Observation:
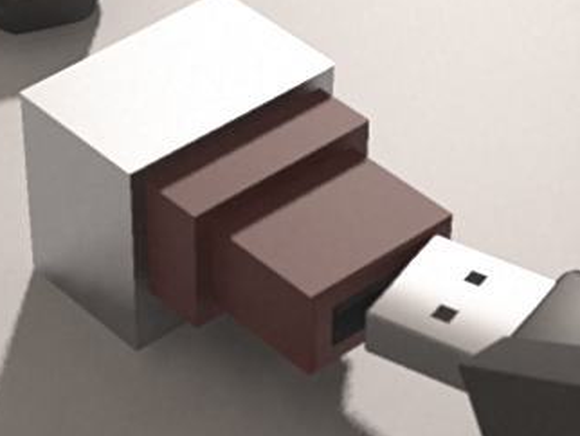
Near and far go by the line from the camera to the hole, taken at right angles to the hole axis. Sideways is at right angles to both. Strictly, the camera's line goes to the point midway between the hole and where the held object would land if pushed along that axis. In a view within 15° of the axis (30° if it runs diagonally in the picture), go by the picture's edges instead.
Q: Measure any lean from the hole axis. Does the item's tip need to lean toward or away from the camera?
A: It needs to lean away from the camera.
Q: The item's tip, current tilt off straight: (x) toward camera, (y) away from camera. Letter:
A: x
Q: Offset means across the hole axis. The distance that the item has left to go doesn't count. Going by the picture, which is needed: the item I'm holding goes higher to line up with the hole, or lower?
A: lower
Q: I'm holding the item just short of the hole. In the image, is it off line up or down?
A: up
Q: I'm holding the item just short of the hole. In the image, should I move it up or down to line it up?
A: down
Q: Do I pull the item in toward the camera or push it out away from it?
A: Push it out away from the camera, 1.3 mm.
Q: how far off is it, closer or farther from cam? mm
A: closer, 1.3 mm
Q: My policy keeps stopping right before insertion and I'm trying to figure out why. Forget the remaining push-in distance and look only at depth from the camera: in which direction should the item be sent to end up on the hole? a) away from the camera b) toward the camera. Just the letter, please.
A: a
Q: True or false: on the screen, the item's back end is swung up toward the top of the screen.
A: True
